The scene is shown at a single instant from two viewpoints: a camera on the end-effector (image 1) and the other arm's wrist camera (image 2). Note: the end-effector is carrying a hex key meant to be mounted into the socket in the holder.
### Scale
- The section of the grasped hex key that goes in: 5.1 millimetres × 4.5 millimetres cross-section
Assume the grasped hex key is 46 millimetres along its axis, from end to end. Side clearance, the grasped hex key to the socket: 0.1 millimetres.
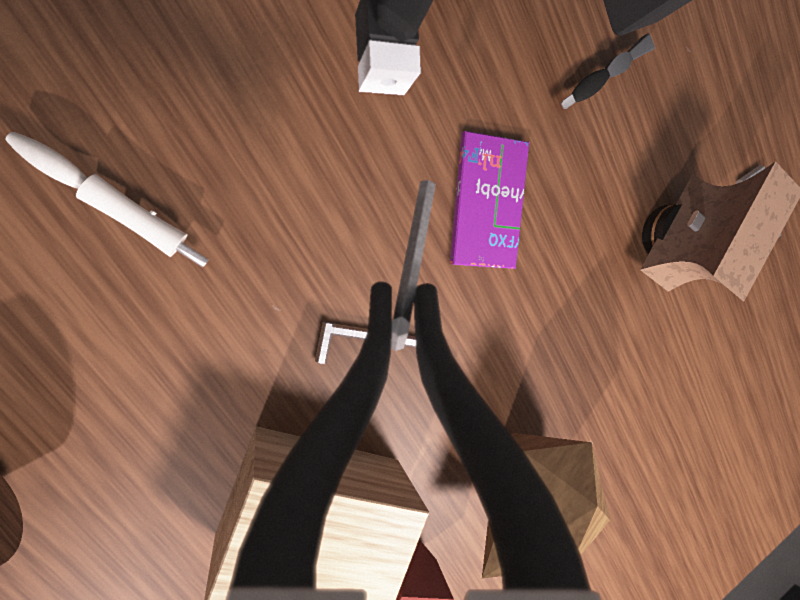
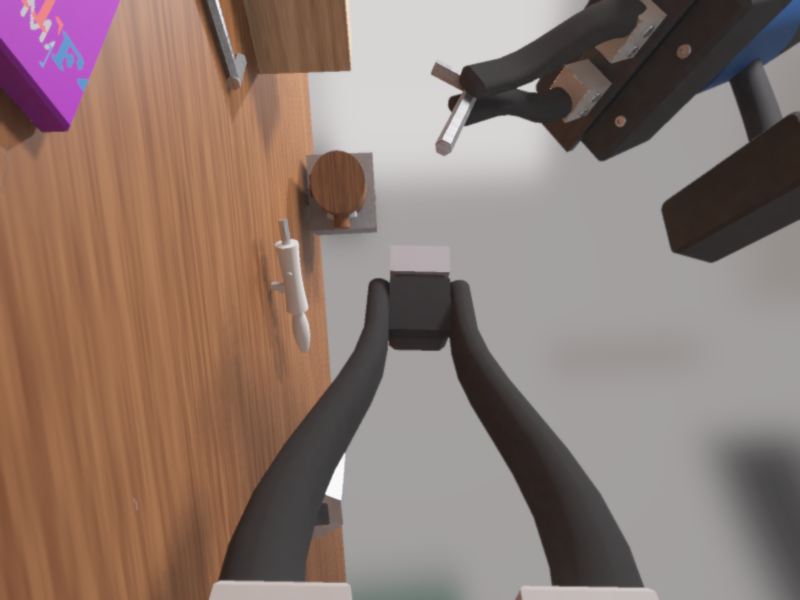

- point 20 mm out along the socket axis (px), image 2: (418, 196)
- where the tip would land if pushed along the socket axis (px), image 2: (445, 244)
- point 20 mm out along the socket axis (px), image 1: (392, 153)
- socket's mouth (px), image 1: (388, 82)
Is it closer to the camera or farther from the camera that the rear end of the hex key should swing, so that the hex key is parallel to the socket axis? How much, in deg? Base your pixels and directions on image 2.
closer, 22°
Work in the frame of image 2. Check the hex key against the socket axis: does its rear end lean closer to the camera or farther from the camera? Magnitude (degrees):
farther, 22°
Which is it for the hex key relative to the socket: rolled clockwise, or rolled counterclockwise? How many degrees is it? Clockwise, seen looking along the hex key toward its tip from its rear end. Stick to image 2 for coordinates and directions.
counterclockwise, 16°
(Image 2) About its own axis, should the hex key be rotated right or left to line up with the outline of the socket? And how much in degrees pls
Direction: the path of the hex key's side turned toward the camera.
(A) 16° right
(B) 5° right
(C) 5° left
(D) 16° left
D
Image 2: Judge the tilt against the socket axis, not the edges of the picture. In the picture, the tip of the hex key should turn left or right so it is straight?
right
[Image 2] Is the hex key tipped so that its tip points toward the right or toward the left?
Its tip points toward the left.
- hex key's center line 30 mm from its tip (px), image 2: (465, 104)
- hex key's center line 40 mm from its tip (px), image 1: (402, 316)
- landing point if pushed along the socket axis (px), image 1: (422, 75)
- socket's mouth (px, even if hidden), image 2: (418, 258)
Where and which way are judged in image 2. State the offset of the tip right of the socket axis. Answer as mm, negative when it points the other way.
7.0
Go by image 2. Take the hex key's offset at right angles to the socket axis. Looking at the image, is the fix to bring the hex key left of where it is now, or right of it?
The fix is to bring it left.
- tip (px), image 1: (427, 184)
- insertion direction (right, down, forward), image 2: [-0.02, 0.93, -0.37]
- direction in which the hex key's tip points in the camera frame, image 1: [0.18, -0.93, 0.32]
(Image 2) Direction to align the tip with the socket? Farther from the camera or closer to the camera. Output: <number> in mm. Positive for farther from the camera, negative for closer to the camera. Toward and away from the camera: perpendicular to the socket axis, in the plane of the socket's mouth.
7.6
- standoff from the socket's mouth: 30.2 mm
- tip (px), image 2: (443, 148)
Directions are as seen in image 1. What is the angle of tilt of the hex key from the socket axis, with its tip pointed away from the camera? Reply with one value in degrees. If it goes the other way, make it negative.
23
